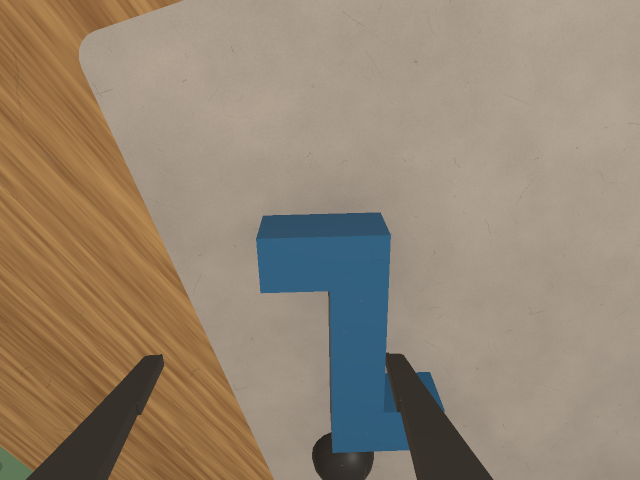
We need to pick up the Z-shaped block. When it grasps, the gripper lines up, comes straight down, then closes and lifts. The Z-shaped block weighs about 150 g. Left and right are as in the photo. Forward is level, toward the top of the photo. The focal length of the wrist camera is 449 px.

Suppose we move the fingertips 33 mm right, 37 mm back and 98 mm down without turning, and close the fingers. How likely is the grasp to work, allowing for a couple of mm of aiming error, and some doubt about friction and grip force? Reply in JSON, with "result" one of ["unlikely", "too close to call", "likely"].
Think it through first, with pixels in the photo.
Open fingertips: (293, 299) and (414, 299)
Their height above the table: 12 mm
Way in: clear.
The fingers overlap it by 19 mm from their tips.
Width at the pads: 26 mm
Once gripped, the pads press on it head-on.
Weight: about 150 g
Center of mass: (355, 337), 21 mm horizontally from the middle of where it's gripped
The pads can hold that.
Answer: {"result": "likely"}
